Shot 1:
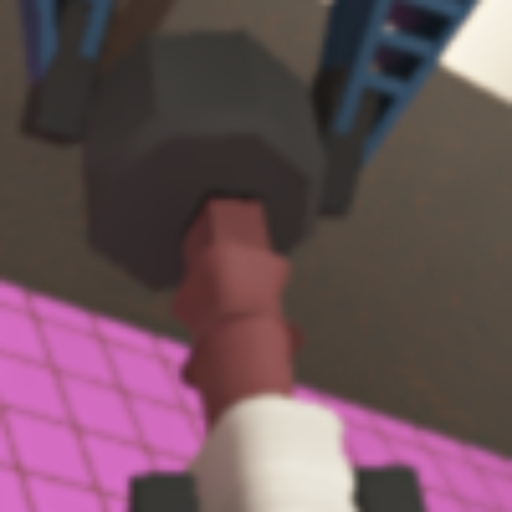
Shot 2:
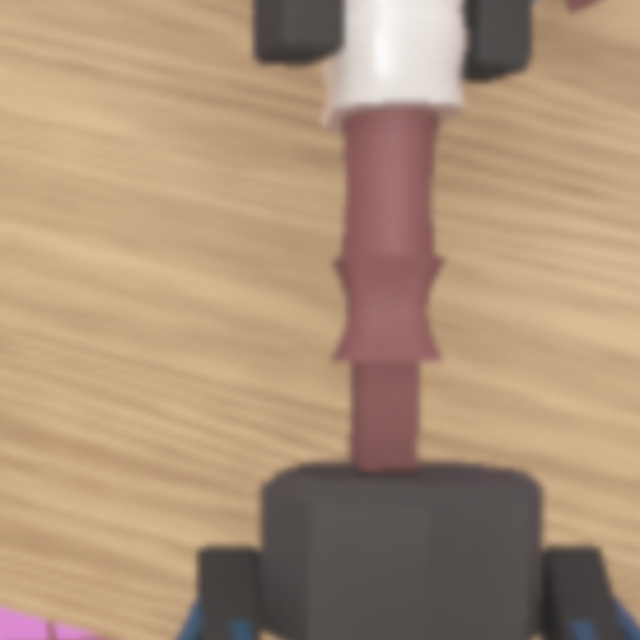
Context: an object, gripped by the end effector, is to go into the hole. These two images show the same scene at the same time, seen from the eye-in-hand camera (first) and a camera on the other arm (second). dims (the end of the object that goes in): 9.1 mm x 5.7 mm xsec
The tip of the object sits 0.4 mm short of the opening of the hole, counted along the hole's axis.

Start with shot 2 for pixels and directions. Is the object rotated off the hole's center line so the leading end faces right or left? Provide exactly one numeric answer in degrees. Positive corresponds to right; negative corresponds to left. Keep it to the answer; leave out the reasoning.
0
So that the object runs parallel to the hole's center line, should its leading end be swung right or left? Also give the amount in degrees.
0 degrees
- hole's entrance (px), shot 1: (218, 222)
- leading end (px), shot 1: (218, 224)
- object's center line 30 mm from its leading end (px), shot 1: (252, 433)
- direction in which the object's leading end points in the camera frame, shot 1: [-0.02, -0.77, 0.64]
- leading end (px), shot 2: (383, 466)
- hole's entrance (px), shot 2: (383, 470)
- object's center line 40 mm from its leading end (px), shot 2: (391, 45)
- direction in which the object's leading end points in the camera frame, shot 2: [0.00, 0.99, 0.12]
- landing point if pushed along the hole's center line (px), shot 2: (383, 470)
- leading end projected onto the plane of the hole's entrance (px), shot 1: (218, 222)
